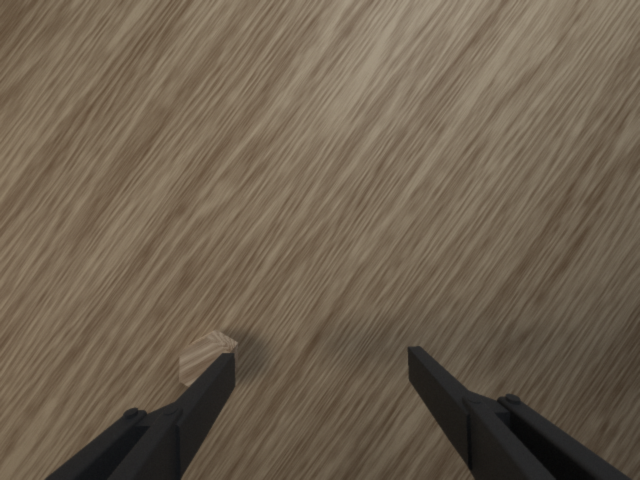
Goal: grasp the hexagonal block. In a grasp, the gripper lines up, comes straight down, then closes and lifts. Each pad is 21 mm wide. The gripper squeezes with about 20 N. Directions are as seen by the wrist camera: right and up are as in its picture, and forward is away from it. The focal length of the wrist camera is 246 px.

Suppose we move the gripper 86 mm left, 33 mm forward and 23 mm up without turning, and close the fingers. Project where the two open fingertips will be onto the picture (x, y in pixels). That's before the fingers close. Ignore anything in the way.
(134, 316) and (277, 311)

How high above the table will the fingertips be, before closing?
11 mm

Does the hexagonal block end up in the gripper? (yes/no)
no

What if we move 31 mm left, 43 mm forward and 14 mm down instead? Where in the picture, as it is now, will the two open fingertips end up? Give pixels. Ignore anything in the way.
(214, 359) and (349, 354)

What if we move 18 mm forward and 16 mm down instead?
(243, 379) and (398, 374)
